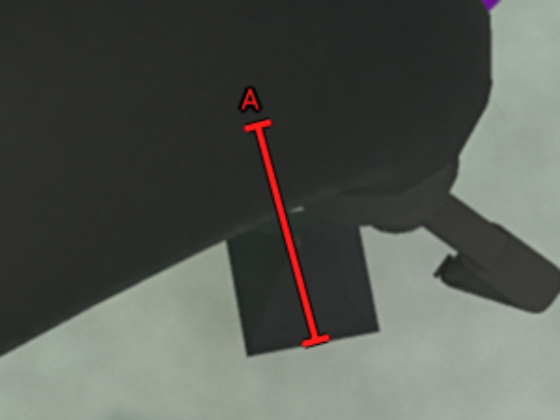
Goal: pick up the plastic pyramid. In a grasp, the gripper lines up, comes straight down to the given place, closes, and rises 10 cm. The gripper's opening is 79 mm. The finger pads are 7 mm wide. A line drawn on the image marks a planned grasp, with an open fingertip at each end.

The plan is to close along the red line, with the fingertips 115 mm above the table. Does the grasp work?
Yes.
